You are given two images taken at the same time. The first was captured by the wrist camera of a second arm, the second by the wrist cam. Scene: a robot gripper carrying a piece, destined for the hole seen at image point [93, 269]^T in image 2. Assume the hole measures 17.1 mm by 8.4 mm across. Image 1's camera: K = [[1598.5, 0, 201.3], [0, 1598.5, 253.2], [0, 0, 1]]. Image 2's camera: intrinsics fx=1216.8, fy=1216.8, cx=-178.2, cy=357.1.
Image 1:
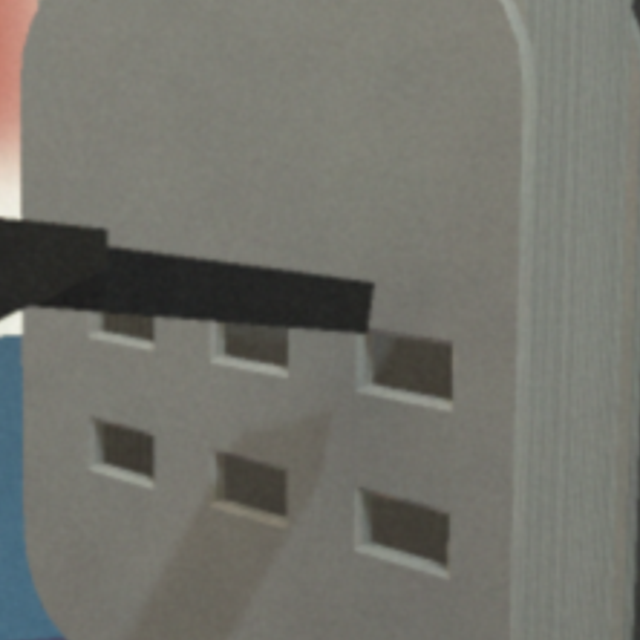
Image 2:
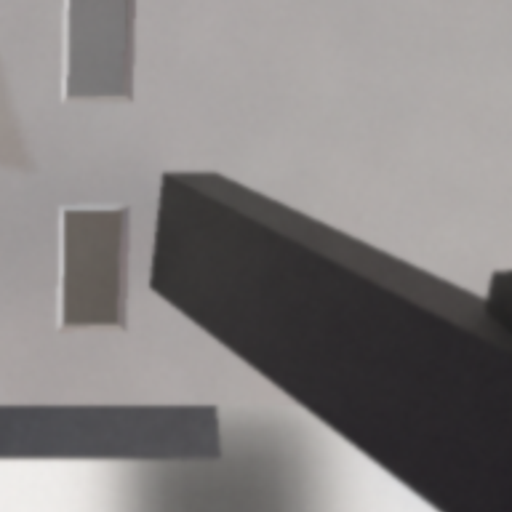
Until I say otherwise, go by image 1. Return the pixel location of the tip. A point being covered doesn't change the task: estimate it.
x=328, y=301
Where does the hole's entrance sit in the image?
x=403, y=367
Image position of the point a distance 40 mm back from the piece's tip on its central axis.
x=155, y=282
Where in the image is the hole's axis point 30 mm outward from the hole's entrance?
x=254, y=393
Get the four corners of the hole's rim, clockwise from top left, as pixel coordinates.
x=360, y=332, x=449, y=346, x=447, y=404, x=360, y=387
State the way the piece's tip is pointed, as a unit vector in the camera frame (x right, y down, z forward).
[0.60, 0.08, 0.79]
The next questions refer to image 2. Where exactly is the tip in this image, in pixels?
x=178, y=228
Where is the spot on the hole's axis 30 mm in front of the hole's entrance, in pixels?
x=132, y=291
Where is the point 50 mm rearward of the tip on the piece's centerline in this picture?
x=373, y=348
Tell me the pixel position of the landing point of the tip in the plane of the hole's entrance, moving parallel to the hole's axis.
x=163, y=224
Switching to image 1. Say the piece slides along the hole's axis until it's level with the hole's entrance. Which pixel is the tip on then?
x=372, y=295
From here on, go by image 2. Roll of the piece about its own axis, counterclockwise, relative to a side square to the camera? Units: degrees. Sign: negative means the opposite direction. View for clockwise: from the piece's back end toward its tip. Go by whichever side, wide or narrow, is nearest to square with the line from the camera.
30
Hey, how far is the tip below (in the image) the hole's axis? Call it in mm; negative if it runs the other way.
-6.5
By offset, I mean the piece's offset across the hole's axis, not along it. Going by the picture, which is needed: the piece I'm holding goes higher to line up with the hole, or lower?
lower
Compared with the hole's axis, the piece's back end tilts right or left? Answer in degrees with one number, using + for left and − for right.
-10
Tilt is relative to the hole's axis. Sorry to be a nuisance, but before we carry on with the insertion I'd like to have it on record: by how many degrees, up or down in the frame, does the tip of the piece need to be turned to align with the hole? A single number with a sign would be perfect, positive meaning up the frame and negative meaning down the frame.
-10°
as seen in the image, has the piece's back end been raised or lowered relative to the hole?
it's been lowered.
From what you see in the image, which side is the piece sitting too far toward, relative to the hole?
The right
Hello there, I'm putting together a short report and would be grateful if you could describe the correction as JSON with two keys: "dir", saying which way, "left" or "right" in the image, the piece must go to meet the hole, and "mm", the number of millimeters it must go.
{"dir": "left", "mm": 9.9}
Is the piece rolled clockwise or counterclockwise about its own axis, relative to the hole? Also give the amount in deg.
Clockwise, 2°
